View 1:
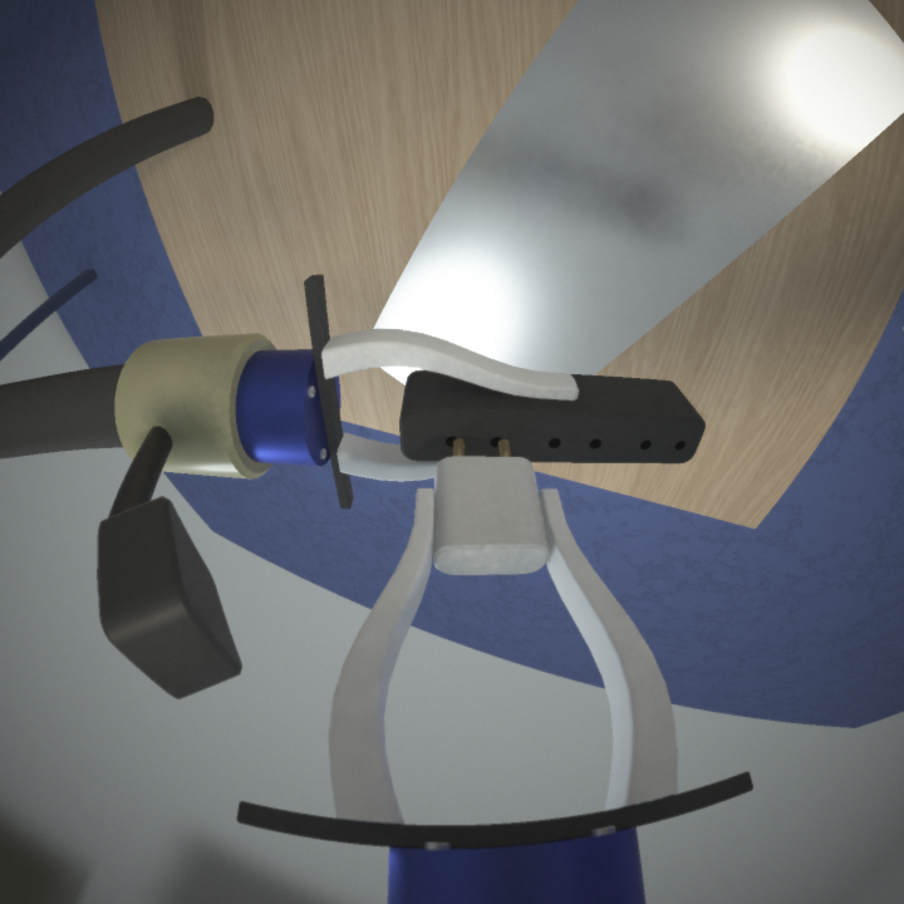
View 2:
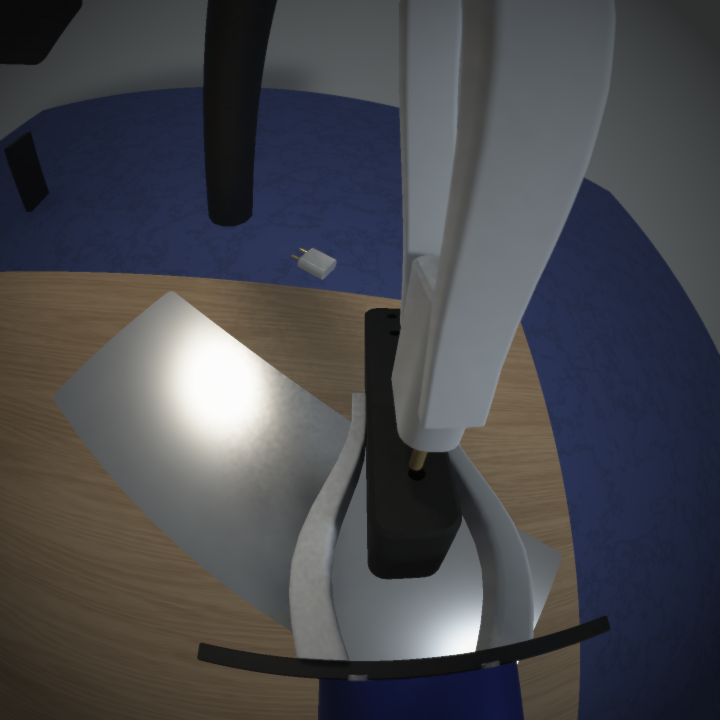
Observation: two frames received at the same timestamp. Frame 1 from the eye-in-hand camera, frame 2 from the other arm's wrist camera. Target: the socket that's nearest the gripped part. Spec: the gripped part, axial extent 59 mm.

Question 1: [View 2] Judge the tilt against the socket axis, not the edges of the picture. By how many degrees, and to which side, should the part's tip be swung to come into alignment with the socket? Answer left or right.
6 degrees, right
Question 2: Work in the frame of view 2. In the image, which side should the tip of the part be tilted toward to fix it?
Right
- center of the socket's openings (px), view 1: [474, 441]
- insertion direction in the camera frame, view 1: [-0.01, -0.62, 0.79]
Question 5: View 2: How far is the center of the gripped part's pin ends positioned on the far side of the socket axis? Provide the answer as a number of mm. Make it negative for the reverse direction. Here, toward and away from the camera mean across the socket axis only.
2.7
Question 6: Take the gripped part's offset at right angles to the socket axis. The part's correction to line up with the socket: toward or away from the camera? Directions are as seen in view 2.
Toward
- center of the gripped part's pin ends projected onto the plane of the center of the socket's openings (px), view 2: [411, 445]
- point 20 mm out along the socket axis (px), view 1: [477, 472]
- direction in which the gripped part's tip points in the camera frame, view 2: [-0.10, 0.83, 0.55]
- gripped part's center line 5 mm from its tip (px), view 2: [415, 434]
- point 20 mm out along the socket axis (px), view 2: [420, 407]
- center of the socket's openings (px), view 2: [413, 451]
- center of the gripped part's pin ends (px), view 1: [481, 441]
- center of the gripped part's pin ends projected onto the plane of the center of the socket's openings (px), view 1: [481, 441]
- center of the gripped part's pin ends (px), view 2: [411, 444]
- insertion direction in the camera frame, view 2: [0.00, 0.83, 0.56]
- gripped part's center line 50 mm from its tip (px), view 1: [489, 540]
